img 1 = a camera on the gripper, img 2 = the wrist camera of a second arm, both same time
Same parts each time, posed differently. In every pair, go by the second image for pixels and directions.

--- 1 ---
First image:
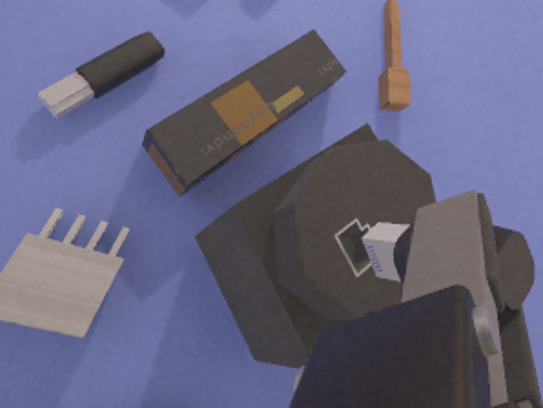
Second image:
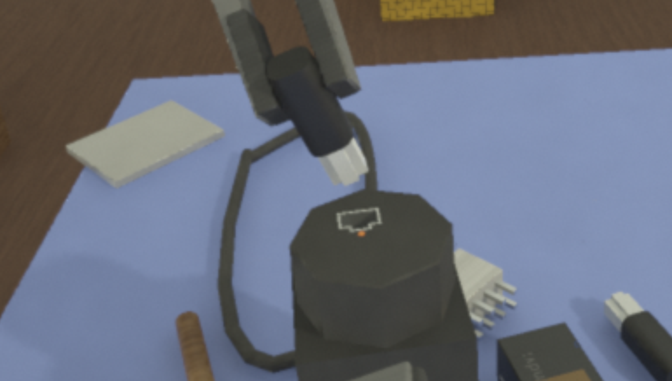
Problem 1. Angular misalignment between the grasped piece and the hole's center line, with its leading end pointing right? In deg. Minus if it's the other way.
18
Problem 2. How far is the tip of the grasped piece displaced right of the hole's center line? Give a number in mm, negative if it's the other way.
-1.4
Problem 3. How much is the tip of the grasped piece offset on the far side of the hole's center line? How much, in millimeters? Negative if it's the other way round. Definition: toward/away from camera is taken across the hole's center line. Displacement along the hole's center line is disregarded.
1.9
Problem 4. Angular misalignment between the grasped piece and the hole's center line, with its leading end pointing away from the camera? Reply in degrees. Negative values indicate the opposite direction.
9
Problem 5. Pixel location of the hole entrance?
(358, 218)
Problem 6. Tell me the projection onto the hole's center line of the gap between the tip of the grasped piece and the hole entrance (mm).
16.6 mm

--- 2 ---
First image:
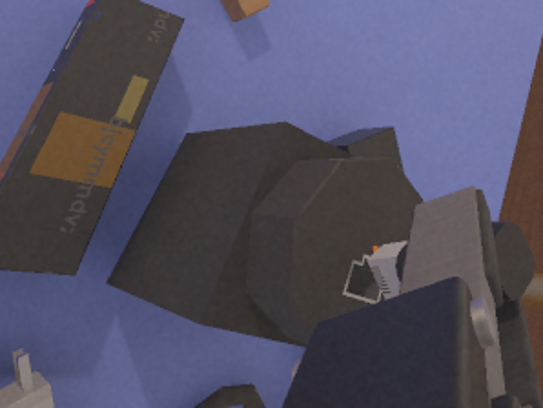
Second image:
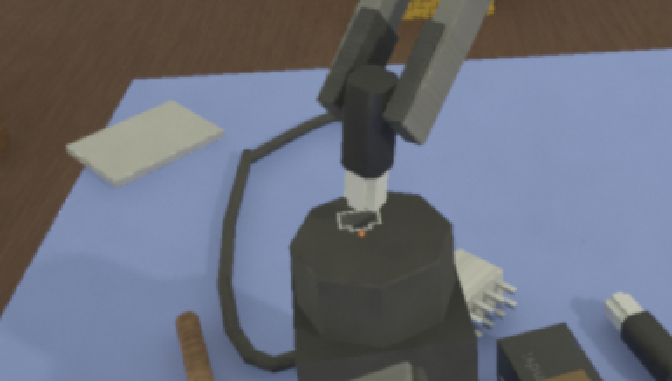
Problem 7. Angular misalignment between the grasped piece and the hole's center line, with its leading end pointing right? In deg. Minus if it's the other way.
-7
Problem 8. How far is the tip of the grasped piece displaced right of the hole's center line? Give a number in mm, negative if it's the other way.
2.5
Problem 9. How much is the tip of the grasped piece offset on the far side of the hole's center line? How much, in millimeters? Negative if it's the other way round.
-3.0
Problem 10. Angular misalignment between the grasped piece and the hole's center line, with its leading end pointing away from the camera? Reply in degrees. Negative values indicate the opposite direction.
8
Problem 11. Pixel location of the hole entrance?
(358, 218)
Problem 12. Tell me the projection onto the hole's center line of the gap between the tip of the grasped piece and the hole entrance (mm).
9.0 mm

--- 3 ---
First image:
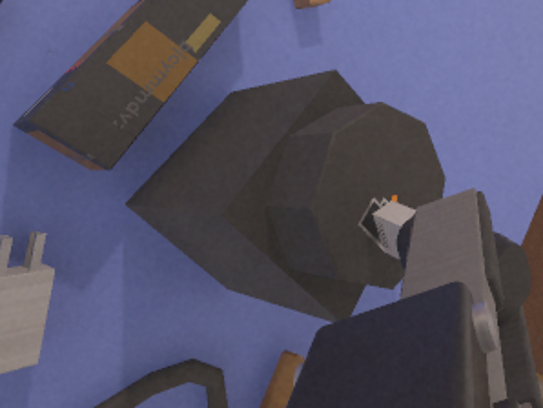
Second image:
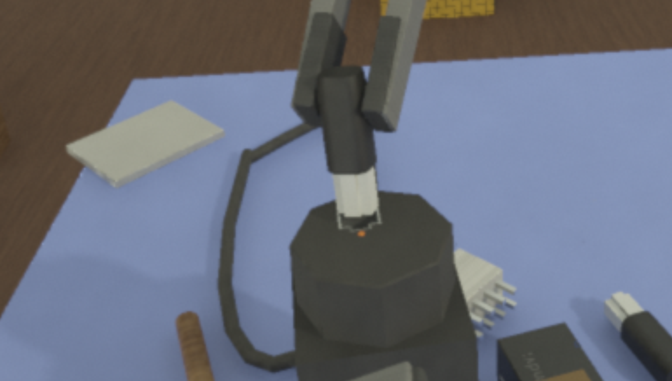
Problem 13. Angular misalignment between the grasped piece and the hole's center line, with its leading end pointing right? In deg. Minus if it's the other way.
1
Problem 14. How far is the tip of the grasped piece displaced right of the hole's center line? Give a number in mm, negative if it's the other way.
0.1
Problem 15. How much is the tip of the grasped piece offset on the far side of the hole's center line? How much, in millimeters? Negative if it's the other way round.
0.0
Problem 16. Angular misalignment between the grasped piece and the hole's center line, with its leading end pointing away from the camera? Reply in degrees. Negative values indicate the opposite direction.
-11
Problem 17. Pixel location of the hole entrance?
(358, 218)
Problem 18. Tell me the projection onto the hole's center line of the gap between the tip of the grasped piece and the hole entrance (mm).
3.3 mm

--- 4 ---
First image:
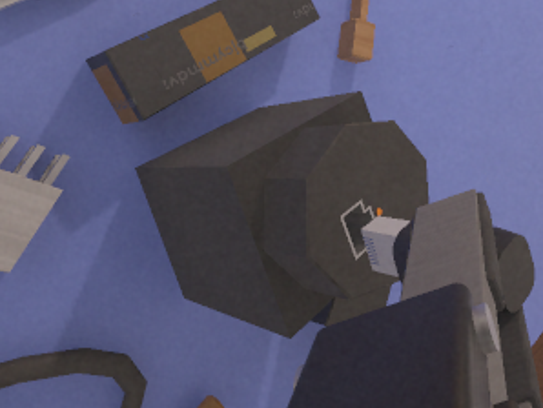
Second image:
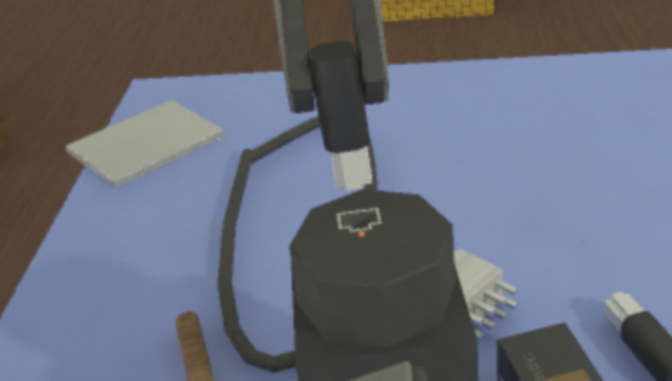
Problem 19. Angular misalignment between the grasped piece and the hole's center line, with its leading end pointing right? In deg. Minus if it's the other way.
3
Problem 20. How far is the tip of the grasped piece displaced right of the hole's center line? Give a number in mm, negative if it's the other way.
-0.4
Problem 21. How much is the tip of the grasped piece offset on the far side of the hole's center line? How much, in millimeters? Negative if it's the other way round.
4.2
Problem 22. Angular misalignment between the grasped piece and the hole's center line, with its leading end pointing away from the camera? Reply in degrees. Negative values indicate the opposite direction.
0
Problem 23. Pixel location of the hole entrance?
(358, 218)
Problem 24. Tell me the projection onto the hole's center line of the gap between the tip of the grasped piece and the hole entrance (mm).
11.9 mm
